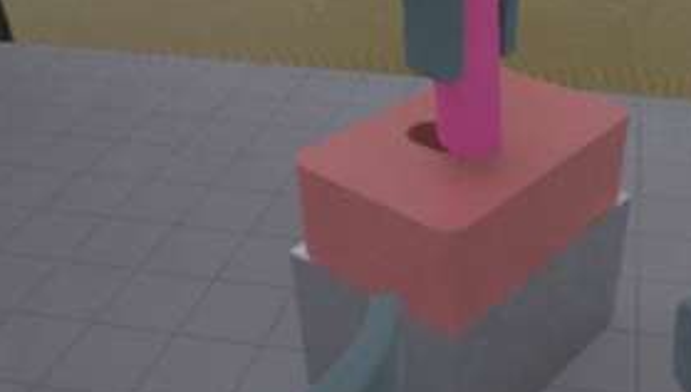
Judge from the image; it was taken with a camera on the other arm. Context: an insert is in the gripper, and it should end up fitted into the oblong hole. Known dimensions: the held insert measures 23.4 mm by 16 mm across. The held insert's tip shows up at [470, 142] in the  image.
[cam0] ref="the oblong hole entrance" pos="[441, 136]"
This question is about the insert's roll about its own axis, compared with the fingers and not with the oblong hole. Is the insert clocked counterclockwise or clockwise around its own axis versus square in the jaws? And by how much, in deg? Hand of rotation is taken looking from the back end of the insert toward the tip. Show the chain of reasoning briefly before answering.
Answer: Across its tip, its midline runs from [449, 149] to [490, 136]
Square in the fingers, that would run from [454, 151] to [485, 134]
So it's rolled about 21° clockwise
Final answer: clockwise, 21°

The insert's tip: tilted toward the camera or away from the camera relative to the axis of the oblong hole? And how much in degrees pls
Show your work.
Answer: If it were straight, the insert would be seen about 62° from end-on
It's seen about 65° from end-on
Its back end leans 65 - 62 = 3° away from the camera, so its tip points toward the camera
Final answer: toward, 3°

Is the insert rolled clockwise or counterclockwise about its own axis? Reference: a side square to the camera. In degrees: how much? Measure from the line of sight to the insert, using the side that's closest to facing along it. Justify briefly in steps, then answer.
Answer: Across its tip, its midline runs from [449, 149] to [490, 136]
Square to the camera, that would run from [445, 144] to [494, 141]
So it's rolled about 29° counterclockwise
Final answer: counterclockwise, 29°

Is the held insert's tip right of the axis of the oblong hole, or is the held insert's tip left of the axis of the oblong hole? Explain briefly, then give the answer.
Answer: Tip at [470, 142], oblong hole at [441, 136]
Gap along the axis ≈ 3.1 mm
Pushed straight in, it lands at [470, 152]
Its miss has a component of 28.9 px right
Scale that way ≈ 3.2 px/mm
Offset = 28.9 / 3.2 = 9.0 mm
Final answer: right

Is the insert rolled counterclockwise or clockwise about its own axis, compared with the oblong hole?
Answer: clockwise

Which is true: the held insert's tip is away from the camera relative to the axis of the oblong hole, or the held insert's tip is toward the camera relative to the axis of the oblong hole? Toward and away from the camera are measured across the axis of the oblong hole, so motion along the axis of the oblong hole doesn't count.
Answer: toward

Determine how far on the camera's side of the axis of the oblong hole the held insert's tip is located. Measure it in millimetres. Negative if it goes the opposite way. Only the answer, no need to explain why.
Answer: 10.1

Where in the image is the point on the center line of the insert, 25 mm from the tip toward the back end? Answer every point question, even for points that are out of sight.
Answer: [465, 64]

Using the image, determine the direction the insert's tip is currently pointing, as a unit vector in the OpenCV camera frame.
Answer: [0.06, 0.86, 0.51]

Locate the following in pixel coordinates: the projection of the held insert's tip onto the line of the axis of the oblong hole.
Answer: [441, 127]
